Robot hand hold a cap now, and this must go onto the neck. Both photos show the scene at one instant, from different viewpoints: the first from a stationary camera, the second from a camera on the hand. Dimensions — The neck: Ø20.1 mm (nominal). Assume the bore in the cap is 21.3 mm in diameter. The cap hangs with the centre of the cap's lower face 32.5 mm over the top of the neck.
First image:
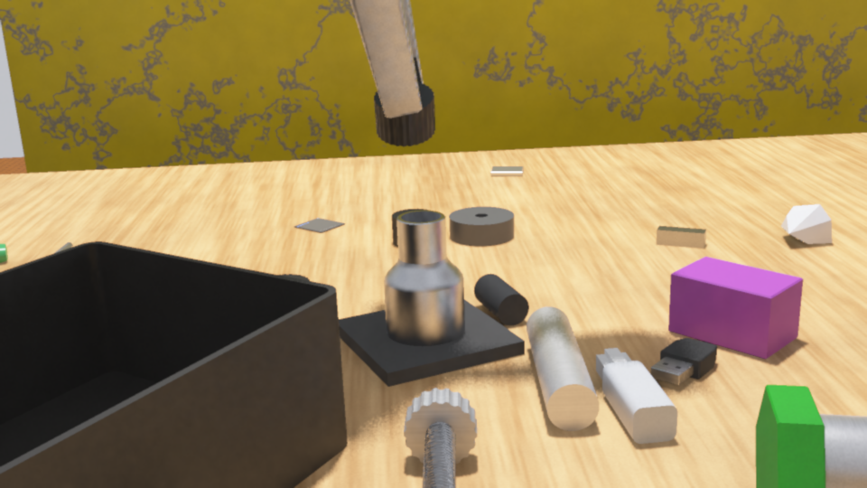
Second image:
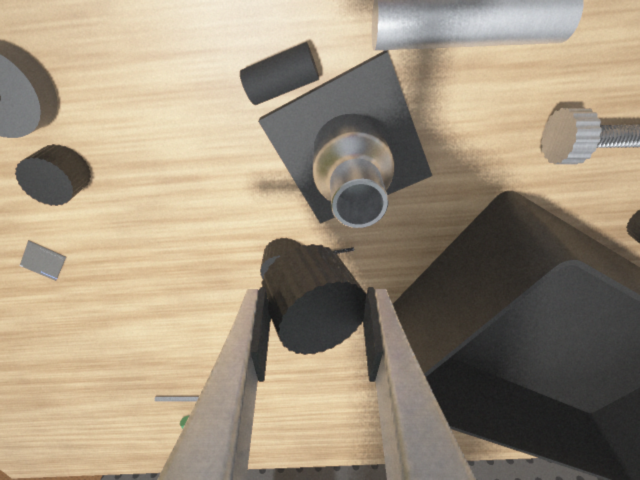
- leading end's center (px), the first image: x=406, y=129
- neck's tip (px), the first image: x=421, y=216
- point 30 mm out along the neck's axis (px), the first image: x=418, y=144
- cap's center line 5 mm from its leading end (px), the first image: x=405, y=119
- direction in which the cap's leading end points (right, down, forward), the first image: [0.04, 0.76, 0.65]
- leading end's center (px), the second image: x=302, y=279
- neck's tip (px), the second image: x=359, y=205
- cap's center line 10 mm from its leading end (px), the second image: x=315, y=303
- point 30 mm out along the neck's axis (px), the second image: x=370, y=258
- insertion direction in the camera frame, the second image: [0.00, -0.57, 0.82]
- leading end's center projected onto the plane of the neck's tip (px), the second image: x=305, y=219
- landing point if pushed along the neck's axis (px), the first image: x=409, y=204
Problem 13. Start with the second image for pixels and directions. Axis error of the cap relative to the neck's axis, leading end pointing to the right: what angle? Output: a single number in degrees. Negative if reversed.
-22
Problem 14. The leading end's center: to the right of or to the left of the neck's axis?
left
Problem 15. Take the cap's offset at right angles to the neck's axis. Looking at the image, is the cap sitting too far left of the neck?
Yes
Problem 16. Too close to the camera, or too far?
Too far.
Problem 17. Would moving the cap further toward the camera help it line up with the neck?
Yes
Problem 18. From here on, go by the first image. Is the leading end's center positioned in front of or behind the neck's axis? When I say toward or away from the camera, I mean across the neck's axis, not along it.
behind
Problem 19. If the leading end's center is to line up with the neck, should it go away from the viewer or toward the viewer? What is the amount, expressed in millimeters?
19.5 mm toward
